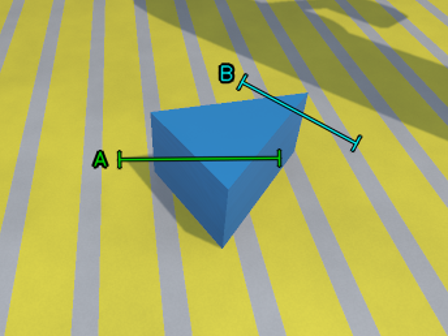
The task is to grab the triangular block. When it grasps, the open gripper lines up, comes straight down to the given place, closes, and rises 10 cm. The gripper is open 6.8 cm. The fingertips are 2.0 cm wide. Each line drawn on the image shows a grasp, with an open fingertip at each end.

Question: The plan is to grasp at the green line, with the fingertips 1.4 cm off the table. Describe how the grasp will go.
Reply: A finger hits the triangular block on the way in.
